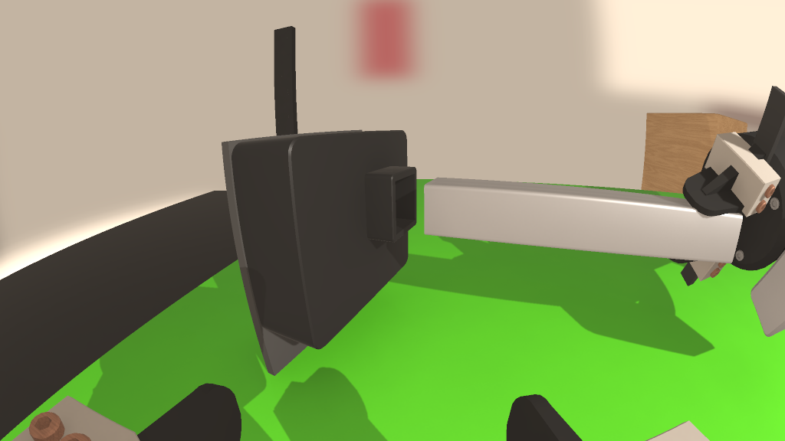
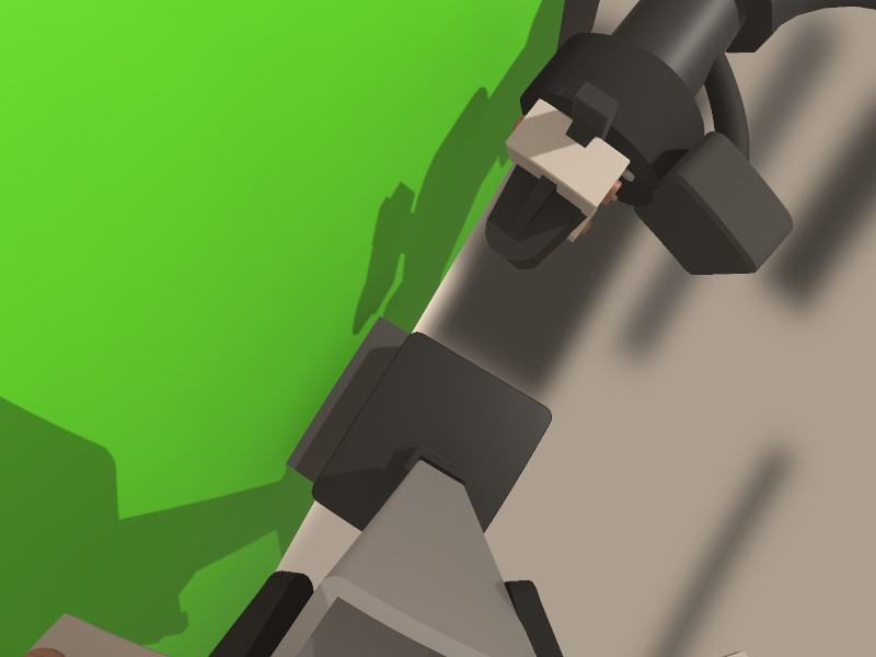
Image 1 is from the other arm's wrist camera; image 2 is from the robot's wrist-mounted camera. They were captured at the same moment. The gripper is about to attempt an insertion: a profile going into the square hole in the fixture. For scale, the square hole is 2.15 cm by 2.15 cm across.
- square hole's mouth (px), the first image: [406, 202]
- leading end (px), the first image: [431, 204]
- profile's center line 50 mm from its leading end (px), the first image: [556, 214]
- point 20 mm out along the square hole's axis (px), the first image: [452, 206]
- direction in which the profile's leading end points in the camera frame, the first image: [-0.91, -0.09, 0.39]
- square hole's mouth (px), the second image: [429, 491]
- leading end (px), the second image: [428, 495]
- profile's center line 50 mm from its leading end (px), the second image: [422, 523]
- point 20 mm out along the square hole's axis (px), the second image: [427, 498]
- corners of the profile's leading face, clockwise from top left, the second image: [419, 458], [465, 486], [437, 531], [391, 503]
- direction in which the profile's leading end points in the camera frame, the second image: [0.01, 0.23, 0.97]
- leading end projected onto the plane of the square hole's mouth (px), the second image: [429, 491]
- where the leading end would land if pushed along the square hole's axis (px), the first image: [406, 202]
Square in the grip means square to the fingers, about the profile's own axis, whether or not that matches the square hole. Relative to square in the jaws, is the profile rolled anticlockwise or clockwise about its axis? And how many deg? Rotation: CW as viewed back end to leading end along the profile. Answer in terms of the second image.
clockwise, 31.2 degrees
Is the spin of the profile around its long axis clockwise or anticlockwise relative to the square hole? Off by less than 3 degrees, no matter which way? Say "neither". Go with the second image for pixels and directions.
neither
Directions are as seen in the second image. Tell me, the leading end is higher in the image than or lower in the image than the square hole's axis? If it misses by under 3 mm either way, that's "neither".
neither
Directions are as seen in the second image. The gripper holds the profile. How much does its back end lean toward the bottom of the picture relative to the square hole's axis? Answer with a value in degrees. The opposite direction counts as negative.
0.4
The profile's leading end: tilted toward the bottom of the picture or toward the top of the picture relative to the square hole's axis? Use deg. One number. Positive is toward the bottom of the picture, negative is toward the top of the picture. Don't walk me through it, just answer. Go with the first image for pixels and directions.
0.5
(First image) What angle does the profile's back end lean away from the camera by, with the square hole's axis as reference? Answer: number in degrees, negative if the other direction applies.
0.1
